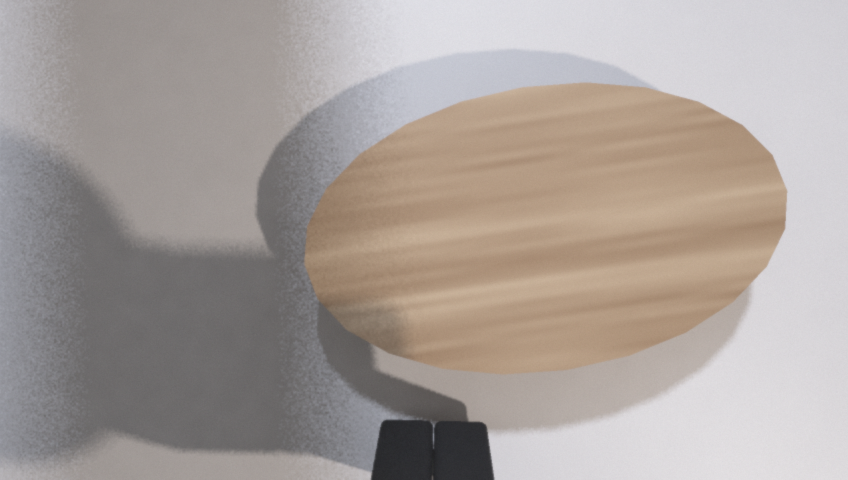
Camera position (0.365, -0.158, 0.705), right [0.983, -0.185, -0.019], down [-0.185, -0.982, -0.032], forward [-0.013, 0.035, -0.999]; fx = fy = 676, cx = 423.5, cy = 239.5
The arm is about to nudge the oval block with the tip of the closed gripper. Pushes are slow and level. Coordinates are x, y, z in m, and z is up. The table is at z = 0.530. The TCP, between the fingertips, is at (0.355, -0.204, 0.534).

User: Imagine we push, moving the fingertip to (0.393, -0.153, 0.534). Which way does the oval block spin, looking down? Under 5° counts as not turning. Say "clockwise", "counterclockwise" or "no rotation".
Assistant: no rotation

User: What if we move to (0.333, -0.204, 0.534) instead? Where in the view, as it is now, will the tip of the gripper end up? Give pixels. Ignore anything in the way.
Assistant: (347, 467)
